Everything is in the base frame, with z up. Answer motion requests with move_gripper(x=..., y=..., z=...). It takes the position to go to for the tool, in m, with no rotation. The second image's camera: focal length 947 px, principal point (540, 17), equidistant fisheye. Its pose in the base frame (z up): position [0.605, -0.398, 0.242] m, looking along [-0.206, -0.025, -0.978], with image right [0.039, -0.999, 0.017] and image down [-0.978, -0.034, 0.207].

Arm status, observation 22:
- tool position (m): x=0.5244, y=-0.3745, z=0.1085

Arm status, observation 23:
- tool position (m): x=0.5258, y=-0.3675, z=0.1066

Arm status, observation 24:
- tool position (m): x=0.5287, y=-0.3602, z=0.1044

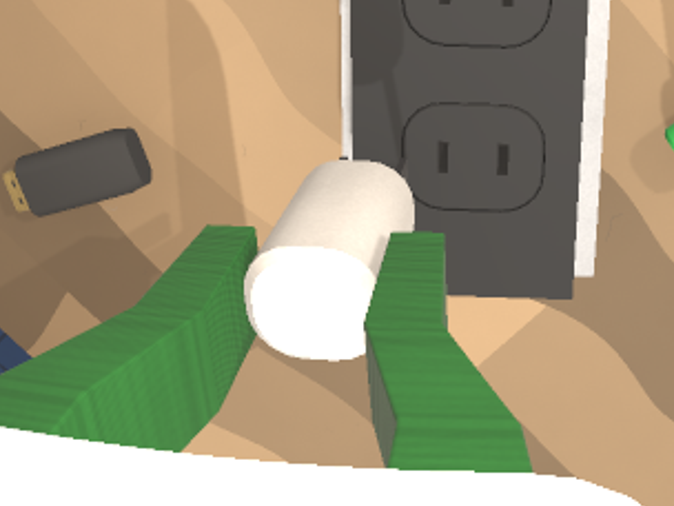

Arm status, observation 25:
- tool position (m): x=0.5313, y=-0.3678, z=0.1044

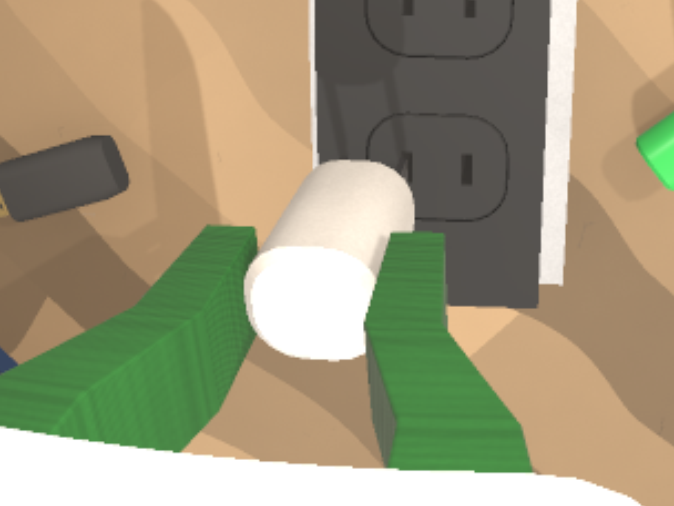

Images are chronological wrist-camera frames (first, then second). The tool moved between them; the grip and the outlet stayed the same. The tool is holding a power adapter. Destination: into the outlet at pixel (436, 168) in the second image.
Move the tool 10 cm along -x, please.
move_gripper(x=0.4313, y=-0.3678, z=0.1044)

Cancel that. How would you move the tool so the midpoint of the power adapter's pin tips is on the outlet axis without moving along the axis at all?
move_gripper(x=0.5317, y=-0.3809, z=0.1044)

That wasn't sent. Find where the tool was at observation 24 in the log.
x=0.5287, y=-0.3602, z=0.1044
